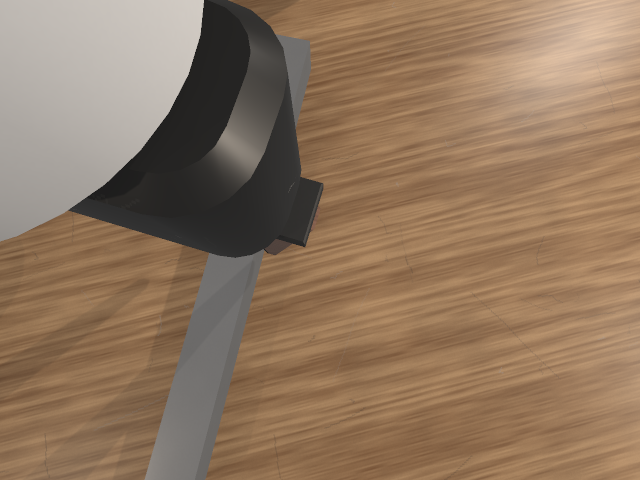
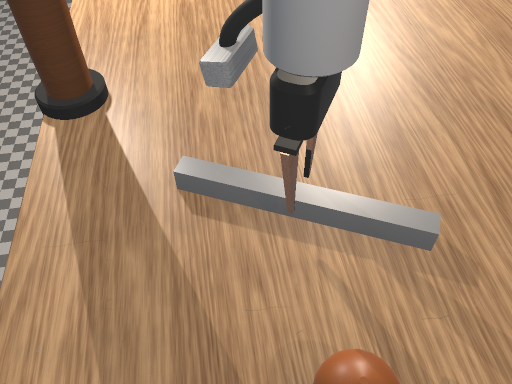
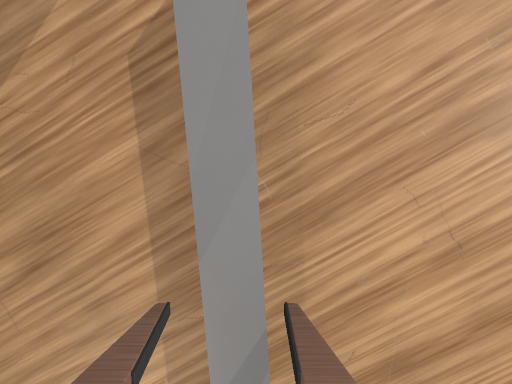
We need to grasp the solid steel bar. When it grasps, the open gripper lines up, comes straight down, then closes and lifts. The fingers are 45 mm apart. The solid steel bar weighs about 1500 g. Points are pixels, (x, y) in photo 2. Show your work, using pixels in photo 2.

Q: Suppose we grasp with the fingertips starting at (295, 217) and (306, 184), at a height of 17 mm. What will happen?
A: Way in: clear.
The fingers overlap it by 11 mm from their tips.
Width at the pads: 24 mm
Once gripped, the pads press on it head-on.
Weight: about 1500 g
Center of mass: (299, 200), 1 mm horizontally from the middle of where it's gripped
The pads can hold that.
Answer: It's held firmly, and lifts cleanly.
